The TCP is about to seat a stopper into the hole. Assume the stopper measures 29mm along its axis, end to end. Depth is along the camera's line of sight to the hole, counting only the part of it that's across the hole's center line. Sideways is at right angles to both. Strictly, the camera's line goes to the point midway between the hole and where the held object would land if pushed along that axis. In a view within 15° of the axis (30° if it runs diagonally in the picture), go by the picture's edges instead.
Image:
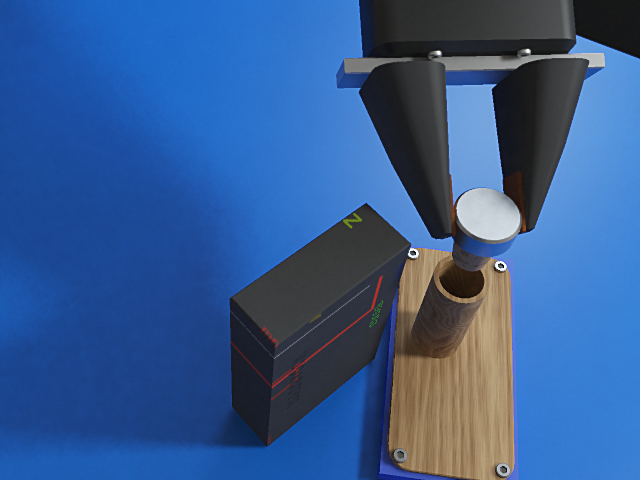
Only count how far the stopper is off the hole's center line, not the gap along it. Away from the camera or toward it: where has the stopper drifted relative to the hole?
Away from it
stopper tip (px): (469, 256)
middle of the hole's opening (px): (461, 278)
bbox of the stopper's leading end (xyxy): [452, 241, 486, 271]
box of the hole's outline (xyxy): [439, 259, 484, 298]
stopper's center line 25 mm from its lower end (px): (485, 219)
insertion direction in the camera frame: [-0.08, 0.56, 0.83]
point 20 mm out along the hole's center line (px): (473, 252)
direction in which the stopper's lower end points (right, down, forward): [-0.08, 0.56, 0.83]
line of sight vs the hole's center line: 35 deg
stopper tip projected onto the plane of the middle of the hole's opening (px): (460, 275)
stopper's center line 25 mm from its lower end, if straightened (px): (485, 219)
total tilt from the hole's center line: 0 deg
